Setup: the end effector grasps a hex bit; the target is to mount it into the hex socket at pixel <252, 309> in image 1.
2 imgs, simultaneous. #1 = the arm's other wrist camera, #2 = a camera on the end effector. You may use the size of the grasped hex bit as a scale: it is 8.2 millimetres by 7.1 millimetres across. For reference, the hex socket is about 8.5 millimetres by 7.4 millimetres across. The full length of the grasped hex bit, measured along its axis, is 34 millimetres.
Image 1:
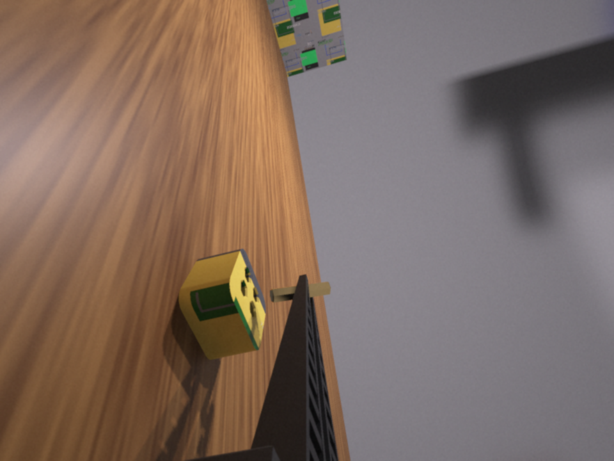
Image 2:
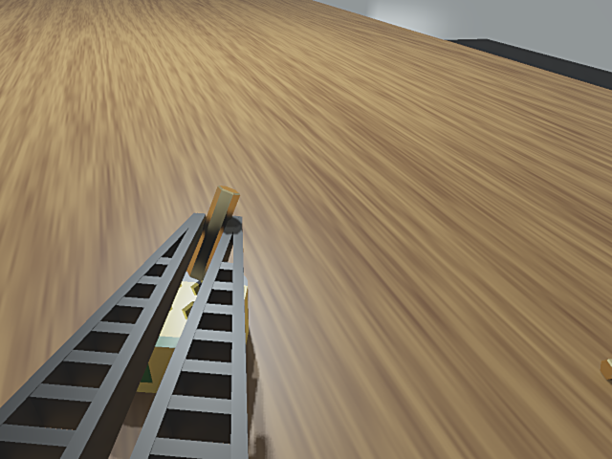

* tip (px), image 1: (271, 295)
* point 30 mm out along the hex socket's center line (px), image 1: (308, 297)
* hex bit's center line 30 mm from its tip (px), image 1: (322, 288)
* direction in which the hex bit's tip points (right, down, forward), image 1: [-0.94, 0.07, -0.35]
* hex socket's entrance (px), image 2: (196, 310)
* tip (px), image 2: (196, 276)
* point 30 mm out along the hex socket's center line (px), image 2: (188, 242)
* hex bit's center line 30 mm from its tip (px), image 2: (225, 199)
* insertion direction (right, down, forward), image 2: [-0.05, 0.83, 0.55]
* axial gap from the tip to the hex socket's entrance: 9.6 mm
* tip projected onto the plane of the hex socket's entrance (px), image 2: (199, 296)
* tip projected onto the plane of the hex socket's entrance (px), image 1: (254, 299)
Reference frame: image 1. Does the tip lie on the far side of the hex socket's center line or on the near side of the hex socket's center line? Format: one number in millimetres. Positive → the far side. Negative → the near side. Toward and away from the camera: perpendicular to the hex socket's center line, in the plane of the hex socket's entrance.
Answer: 5.6
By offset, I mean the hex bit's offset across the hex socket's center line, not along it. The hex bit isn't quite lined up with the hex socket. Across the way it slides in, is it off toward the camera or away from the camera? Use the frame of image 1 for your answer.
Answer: away
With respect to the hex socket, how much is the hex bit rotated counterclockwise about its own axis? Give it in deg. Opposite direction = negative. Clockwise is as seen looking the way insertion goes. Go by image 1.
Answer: -1
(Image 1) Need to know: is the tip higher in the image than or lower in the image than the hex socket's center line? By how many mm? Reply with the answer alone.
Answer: higher, 5.0 mm
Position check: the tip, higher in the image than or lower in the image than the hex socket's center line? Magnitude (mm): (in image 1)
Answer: higher, 5.0 mm
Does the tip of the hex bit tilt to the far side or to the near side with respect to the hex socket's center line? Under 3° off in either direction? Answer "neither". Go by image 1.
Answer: near side
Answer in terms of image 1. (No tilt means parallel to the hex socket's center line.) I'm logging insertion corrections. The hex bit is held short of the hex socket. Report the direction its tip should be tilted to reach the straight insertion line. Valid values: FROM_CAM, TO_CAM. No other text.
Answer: FROM_CAM
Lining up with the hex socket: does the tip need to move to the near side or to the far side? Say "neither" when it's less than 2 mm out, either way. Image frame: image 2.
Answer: near side
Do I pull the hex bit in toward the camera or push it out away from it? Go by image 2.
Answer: Pull it in toward the camera, 7.4 mm.
